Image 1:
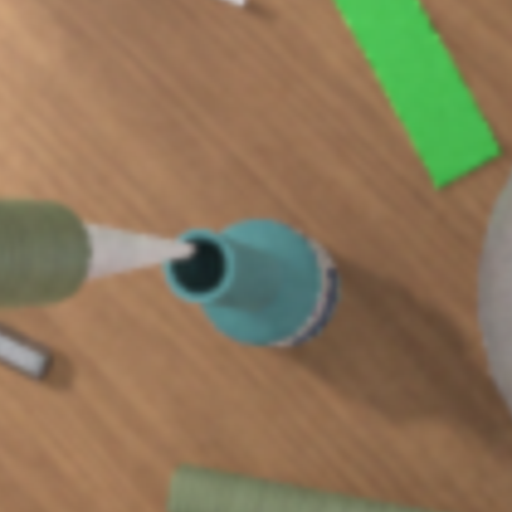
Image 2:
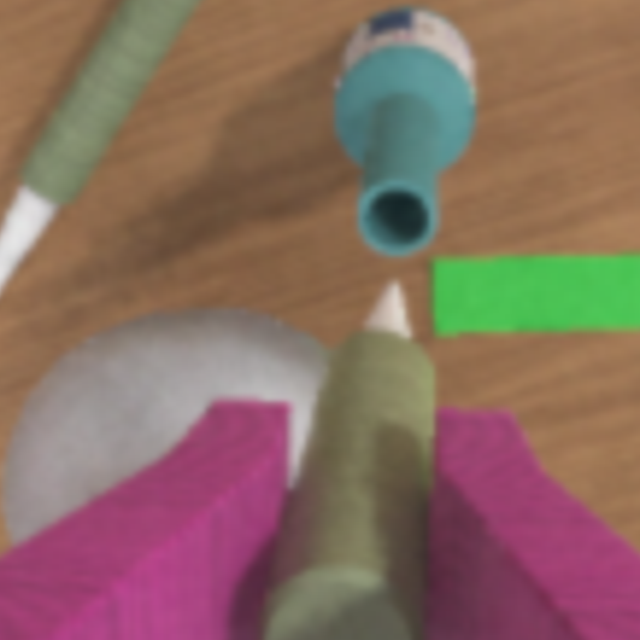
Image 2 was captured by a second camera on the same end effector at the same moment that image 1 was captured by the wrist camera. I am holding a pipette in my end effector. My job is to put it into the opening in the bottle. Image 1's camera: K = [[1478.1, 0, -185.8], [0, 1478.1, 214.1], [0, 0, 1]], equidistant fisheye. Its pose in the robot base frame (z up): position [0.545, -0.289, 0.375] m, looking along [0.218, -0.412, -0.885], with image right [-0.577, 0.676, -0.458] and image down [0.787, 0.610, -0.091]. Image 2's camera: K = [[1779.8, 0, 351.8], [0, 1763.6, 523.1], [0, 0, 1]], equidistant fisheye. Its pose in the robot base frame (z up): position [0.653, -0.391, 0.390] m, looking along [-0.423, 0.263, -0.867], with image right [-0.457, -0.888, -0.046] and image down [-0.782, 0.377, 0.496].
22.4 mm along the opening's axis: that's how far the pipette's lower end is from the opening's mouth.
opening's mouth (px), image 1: (199, 265)
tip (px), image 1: (188, 249)
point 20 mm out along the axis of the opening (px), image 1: (173, 258)
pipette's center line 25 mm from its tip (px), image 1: (126, 250)
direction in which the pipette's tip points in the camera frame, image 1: [0.58, 0.01, 0.81]
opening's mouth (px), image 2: (397, 218)
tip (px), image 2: (393, 289)
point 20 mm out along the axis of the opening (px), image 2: (394, 262)
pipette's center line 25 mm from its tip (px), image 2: (387, 329)
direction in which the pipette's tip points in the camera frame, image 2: [0.06, -0.35, 0.94]
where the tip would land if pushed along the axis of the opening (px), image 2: (396, 237)
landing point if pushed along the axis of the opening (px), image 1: (216, 258)
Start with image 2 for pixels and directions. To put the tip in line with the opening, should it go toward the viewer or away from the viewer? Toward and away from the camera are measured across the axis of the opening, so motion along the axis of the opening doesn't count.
toward
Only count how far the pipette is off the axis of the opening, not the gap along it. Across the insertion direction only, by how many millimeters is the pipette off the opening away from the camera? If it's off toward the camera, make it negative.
+3.3 mm
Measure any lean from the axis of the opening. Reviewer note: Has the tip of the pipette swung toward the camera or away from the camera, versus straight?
The tip has swung 9° away from the camera.
